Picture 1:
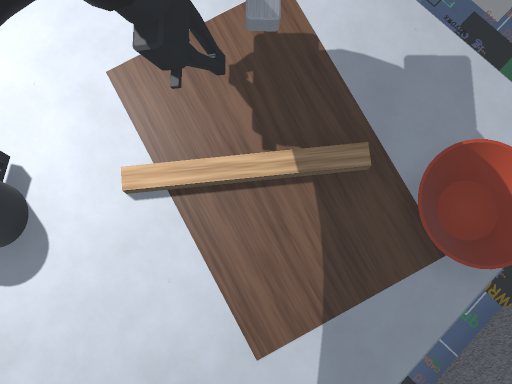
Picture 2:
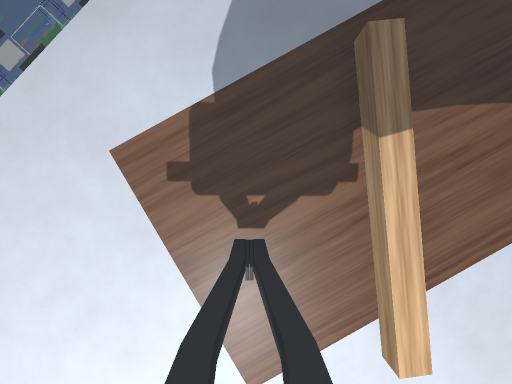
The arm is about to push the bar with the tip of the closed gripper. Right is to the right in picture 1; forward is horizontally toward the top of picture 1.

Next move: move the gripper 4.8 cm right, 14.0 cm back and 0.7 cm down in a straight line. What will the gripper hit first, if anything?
The bar
